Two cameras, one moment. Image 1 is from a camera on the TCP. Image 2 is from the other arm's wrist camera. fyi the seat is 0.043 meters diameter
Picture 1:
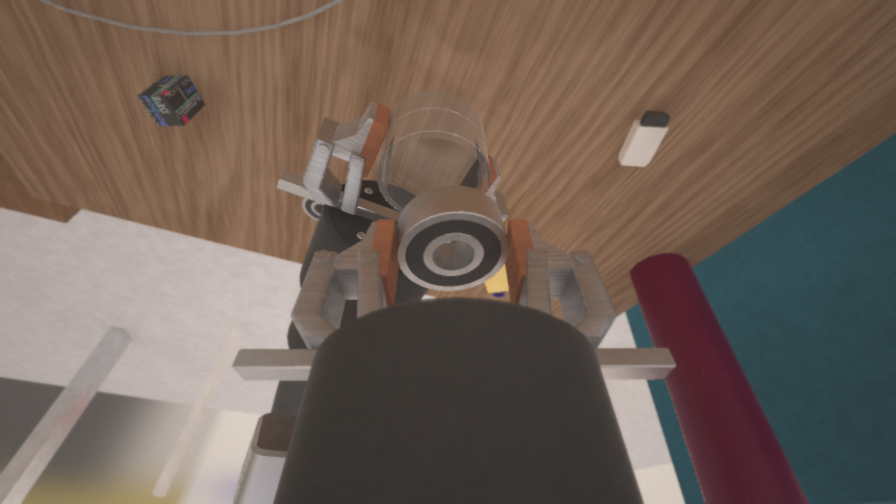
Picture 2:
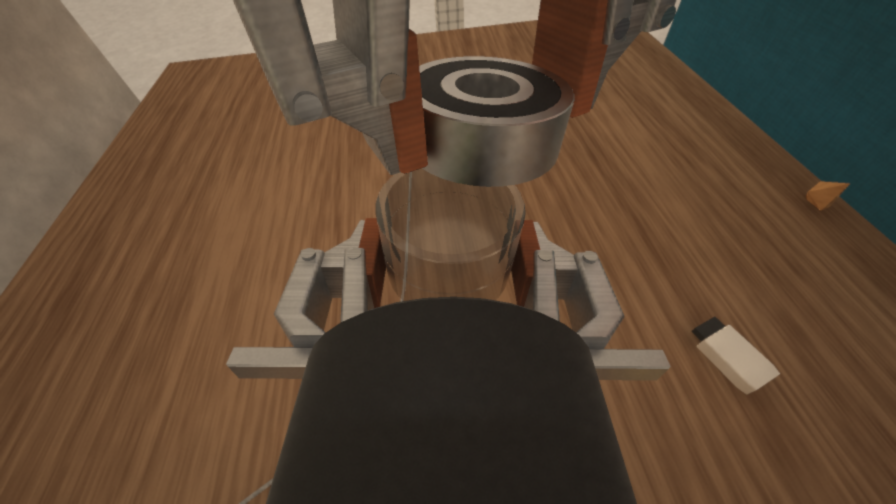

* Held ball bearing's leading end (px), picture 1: (450, 228)
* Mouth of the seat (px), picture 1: (433, 181)
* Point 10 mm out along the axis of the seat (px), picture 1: (433, 197)
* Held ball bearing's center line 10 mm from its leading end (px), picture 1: (452, 246)
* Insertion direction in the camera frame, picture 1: [-0.02, -0.77, 0.64]
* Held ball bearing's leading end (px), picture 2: (481, 141)
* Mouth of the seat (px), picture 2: (450, 202)
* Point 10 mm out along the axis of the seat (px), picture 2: (451, 179)
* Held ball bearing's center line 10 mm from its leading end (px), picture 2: (485, 105)
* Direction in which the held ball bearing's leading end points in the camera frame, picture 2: [-0.03, 0.70, 0.72]
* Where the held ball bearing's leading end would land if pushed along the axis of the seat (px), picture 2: (474, 204)
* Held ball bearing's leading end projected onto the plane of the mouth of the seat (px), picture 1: (448, 189)
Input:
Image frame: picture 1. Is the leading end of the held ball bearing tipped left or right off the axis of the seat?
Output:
Left
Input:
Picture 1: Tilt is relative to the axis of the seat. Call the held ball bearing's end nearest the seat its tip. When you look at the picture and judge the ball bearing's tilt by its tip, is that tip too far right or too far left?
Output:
The tip is too far left.
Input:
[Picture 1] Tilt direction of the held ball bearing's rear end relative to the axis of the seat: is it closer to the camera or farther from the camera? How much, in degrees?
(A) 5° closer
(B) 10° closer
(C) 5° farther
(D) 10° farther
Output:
A
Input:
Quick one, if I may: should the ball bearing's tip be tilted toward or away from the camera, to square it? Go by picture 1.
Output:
Toward
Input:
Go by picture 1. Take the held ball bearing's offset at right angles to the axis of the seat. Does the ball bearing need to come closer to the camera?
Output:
Yes.
